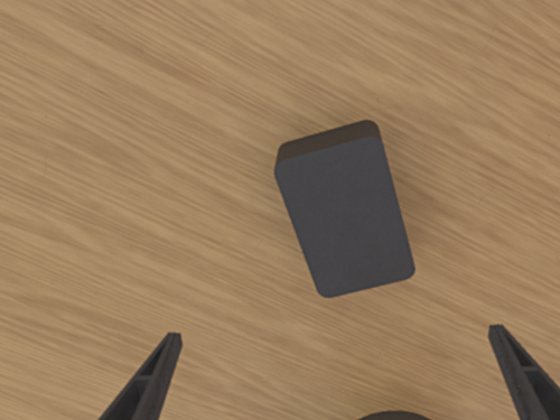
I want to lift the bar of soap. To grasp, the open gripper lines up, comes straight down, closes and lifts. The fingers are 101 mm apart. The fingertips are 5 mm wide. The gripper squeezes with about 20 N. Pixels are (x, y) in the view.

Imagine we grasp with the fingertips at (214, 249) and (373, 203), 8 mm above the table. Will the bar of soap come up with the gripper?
No.
